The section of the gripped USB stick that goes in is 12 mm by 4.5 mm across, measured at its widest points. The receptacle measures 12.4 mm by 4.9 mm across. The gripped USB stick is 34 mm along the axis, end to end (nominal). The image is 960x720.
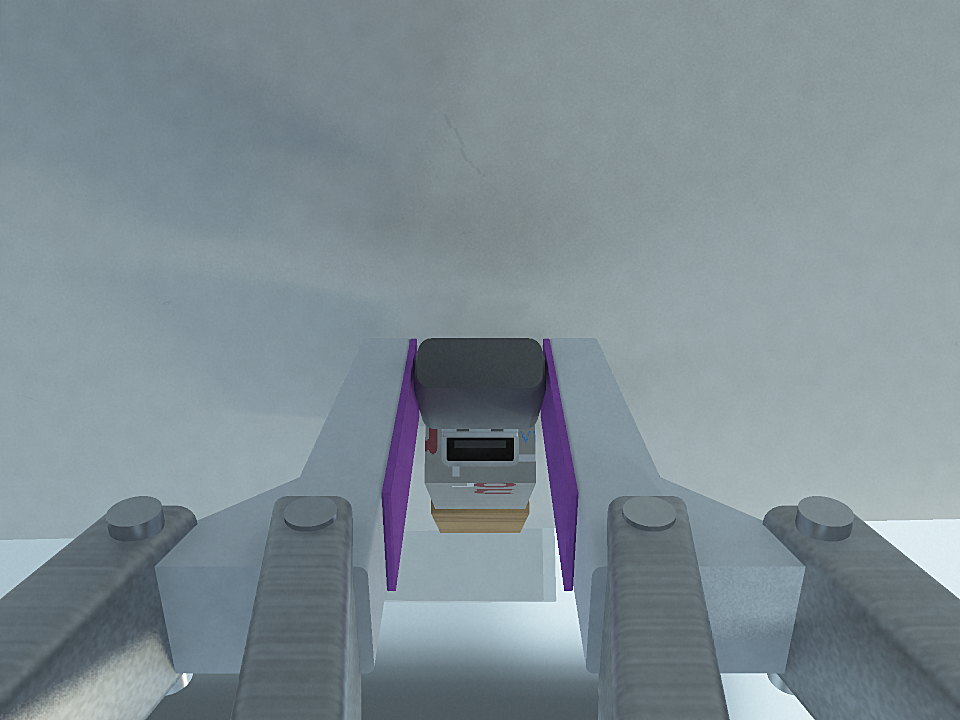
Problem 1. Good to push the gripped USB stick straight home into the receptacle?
Yes. It's lined up and straight, so push it straight in.

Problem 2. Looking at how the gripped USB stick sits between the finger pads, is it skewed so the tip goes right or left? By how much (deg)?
0 degrees
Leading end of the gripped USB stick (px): [480, 424]
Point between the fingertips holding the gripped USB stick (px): [480, 377]
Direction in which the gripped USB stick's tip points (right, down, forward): [0.00, 0.29, 0.96]

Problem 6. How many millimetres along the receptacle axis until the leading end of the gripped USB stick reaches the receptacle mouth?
Hard to tell from nearly end-on: about 9 to 25 mm. A side view would help.
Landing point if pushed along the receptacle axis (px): [479, 448]
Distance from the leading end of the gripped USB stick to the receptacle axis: 0.1 mm
